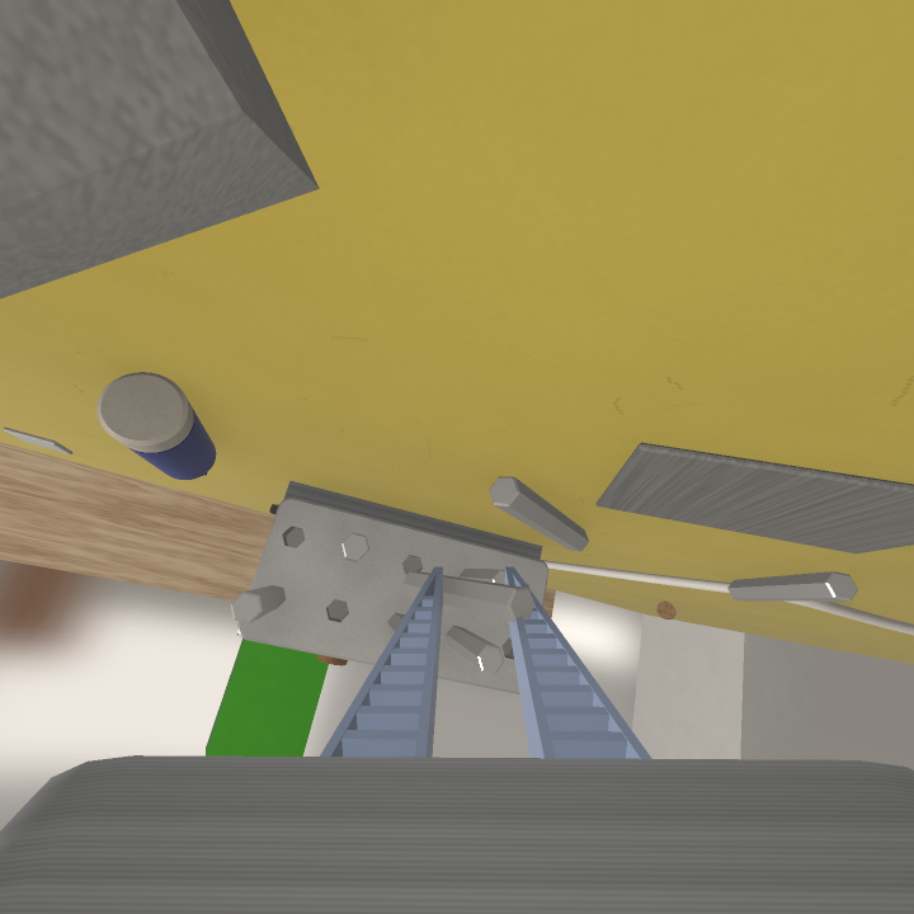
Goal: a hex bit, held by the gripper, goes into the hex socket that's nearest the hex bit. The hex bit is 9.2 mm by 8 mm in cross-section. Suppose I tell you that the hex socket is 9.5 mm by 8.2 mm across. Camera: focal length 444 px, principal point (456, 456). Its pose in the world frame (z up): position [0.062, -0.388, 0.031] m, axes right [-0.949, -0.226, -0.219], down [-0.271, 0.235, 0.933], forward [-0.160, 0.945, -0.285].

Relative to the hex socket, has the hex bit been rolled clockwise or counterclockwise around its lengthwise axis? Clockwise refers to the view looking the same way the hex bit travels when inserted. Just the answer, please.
Counterclockwise

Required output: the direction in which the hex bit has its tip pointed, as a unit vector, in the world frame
[0.33, 0.94, 0.01]

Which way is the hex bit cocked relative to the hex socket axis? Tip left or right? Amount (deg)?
19° left

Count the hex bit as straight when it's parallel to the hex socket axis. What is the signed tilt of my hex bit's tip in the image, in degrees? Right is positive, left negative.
-19°

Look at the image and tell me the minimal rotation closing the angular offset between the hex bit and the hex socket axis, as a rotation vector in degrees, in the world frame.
[-1, 0, 19]

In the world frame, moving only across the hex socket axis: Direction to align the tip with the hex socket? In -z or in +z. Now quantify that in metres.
0.0069 m -z

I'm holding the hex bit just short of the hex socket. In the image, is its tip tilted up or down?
Up

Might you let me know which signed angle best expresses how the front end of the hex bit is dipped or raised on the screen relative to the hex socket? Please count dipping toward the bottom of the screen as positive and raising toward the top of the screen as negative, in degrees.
-3°

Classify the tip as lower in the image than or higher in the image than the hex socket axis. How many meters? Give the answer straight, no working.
0.0062 m lower

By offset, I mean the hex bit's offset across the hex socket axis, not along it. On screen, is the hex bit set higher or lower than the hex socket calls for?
lower

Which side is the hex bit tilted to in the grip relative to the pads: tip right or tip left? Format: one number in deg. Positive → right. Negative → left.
-33

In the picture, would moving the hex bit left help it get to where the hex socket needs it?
No

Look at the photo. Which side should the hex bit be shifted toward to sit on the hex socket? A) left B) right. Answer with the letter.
B

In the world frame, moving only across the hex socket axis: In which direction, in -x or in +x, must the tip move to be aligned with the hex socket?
-x

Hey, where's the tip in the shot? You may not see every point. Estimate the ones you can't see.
(413, 583)

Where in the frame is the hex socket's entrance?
(412, 565)

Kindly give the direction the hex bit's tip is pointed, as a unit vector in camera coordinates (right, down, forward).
[-0.53, 0.15, 0.84]

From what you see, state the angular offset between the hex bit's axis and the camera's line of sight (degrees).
27

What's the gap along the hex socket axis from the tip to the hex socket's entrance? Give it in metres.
Can't tell exactly when looking along the axis: about 0.0260 to 0.0460 m. A side view would settle it.

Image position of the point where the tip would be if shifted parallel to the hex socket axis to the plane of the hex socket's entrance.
(404, 580)

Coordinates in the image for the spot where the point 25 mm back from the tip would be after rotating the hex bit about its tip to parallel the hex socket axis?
(424, 585)

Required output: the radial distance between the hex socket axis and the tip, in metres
0.0071
